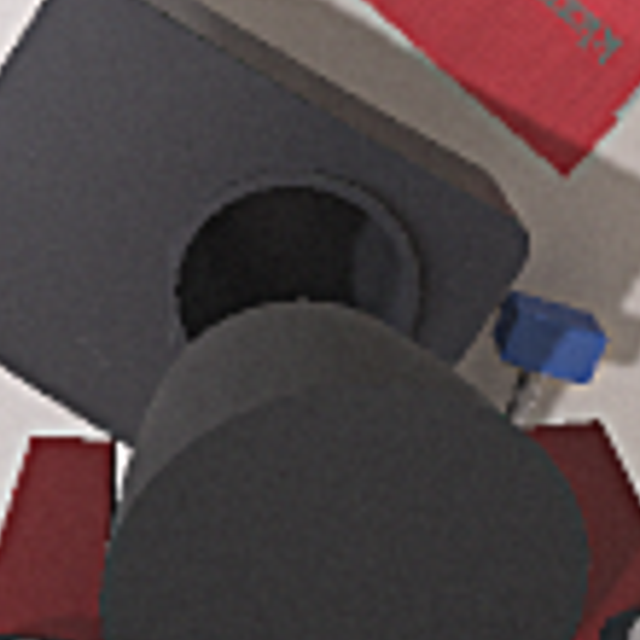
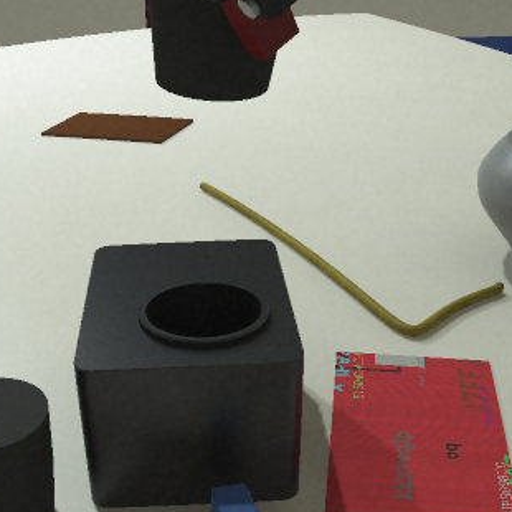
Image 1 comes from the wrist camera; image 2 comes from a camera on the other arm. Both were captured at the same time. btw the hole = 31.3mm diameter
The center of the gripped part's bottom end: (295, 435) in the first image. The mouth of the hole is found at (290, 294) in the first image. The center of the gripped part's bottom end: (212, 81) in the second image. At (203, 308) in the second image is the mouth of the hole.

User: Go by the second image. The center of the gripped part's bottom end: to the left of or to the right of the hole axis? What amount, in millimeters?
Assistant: 4 mm right
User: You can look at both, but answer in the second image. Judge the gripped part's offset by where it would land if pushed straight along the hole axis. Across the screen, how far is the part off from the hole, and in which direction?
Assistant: 4 mm to the right
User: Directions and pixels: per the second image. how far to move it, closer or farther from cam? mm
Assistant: farther, 2 mm
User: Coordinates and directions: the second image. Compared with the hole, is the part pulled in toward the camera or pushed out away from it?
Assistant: Pulled in
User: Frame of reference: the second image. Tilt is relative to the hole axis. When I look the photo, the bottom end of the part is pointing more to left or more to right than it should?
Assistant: left
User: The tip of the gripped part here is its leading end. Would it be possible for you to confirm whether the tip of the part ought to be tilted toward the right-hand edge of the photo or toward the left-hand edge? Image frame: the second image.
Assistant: It ought to be tilted toward the right-hand edge.
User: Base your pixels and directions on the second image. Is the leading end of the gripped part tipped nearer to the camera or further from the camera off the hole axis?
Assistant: Further
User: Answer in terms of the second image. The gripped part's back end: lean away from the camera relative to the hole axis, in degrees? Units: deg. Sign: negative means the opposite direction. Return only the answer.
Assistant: -7
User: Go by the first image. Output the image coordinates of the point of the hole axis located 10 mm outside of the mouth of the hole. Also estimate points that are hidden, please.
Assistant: (286, 313)
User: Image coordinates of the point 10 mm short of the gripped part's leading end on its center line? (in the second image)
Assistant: (215, 41)
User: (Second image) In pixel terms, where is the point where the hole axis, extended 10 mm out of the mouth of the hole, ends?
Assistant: (202, 274)
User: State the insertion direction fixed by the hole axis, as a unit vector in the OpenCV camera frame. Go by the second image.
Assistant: [0.03, 0.85, 0.53]
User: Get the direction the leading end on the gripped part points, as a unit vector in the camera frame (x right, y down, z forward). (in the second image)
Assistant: [-0.07, 0.78, 0.62]
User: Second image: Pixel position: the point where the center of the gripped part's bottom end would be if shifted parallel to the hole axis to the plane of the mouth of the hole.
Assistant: (218, 311)
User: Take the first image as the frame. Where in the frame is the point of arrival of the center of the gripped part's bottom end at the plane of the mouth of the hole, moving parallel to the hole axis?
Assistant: (317, 280)
